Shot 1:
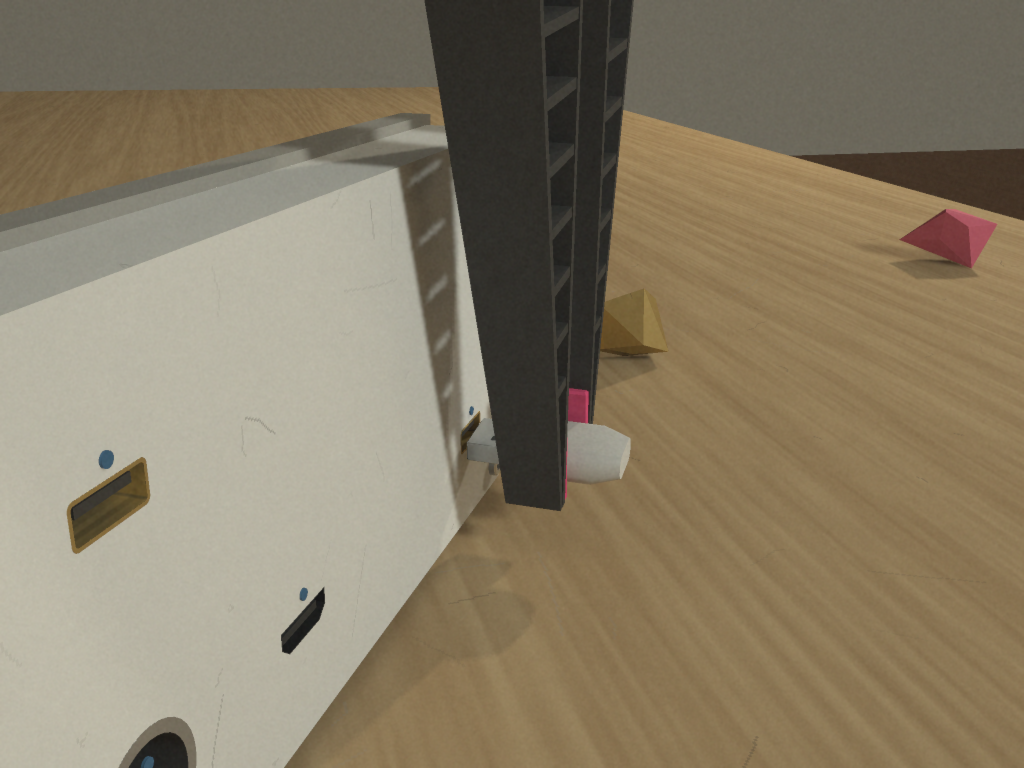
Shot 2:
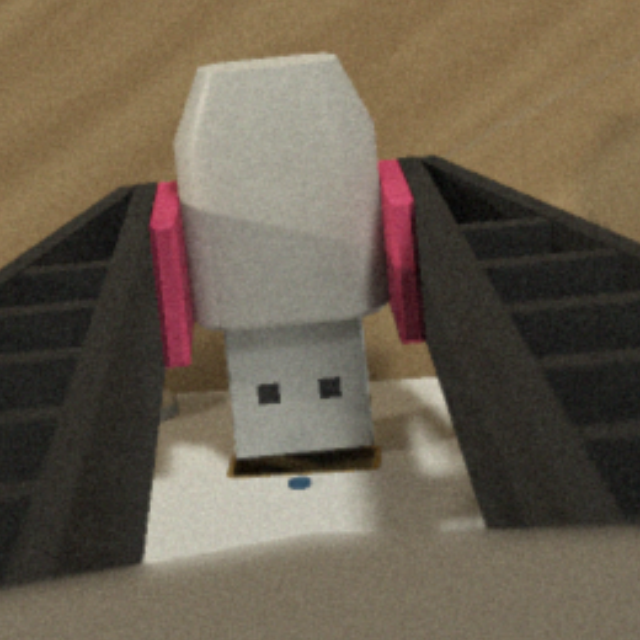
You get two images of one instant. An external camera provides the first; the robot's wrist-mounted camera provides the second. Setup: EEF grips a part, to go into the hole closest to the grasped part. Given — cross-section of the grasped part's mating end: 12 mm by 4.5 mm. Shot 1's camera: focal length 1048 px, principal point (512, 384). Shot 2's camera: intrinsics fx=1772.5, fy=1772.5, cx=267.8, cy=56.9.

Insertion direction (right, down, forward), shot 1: [-0.96, -0.11, 0.27]
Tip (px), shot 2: (304, 444)
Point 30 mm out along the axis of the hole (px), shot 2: (270, 124)
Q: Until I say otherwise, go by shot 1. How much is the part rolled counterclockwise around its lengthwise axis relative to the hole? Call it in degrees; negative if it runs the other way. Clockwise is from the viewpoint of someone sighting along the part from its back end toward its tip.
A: 6
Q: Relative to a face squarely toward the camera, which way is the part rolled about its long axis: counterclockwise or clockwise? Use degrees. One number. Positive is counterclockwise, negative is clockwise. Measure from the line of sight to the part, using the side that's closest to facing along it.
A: 31
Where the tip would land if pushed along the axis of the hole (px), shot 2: (305, 456)
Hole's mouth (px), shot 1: (470, 432)
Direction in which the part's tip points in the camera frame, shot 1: [-0.96, -0.11, 0.27]
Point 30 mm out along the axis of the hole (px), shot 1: (602, 449)
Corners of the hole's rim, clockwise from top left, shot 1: (479, 412), (479, 432), (461, 452), (461, 432)
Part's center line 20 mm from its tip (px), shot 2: (282, 223)
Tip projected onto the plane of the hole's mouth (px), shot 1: (470, 437)
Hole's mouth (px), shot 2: (304, 462)
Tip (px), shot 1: (475, 438)
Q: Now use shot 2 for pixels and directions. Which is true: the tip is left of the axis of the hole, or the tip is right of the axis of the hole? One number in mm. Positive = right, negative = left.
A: 0
